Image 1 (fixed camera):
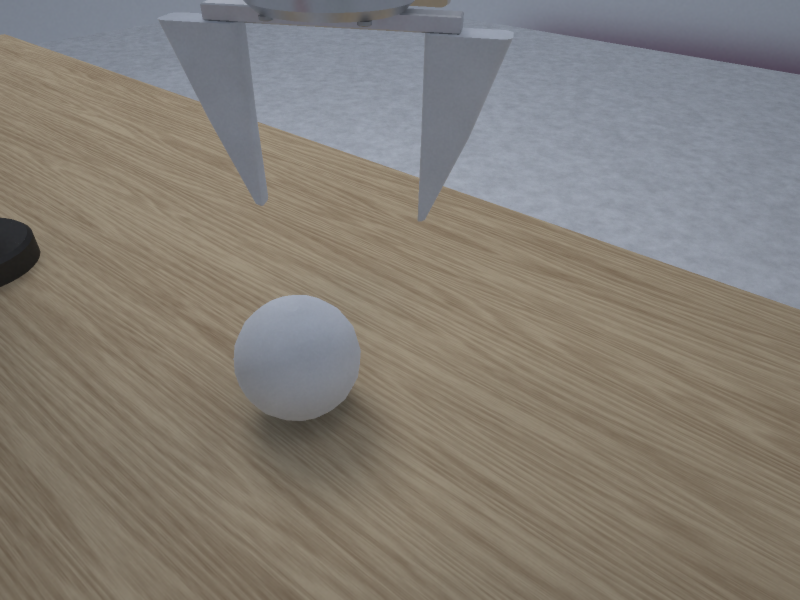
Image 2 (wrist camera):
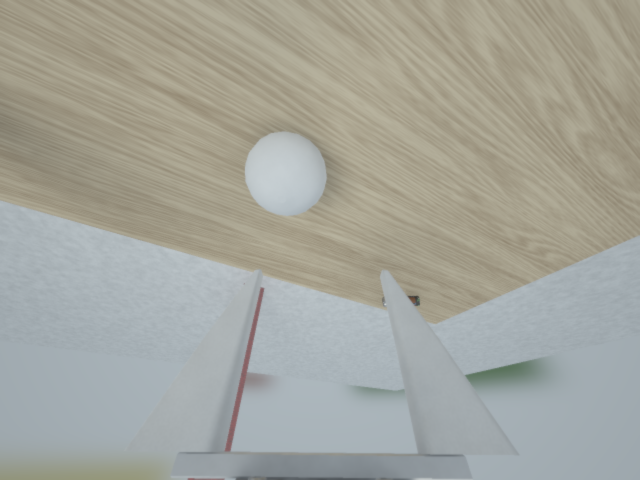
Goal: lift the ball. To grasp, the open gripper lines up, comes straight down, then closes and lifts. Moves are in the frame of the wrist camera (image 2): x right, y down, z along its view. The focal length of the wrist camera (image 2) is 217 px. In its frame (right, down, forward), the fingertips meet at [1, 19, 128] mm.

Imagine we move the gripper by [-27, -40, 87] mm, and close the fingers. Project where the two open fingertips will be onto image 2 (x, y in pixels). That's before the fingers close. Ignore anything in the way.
[258, 219] and [329, 219]

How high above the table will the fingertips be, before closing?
45 mm

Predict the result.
The fingers miss it, and close on air.
